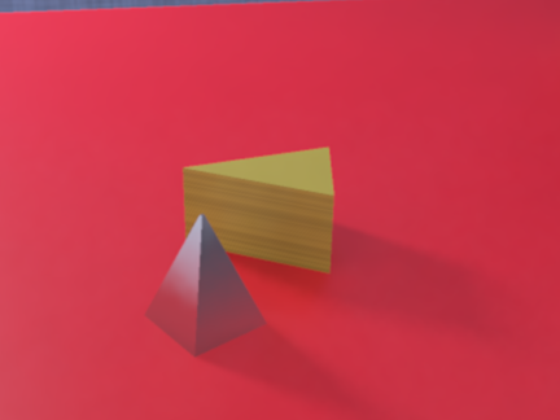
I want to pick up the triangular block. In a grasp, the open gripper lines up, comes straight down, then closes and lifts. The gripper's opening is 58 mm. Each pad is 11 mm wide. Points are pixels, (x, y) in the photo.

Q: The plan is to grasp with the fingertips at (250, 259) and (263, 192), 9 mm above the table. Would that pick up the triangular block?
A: Yes
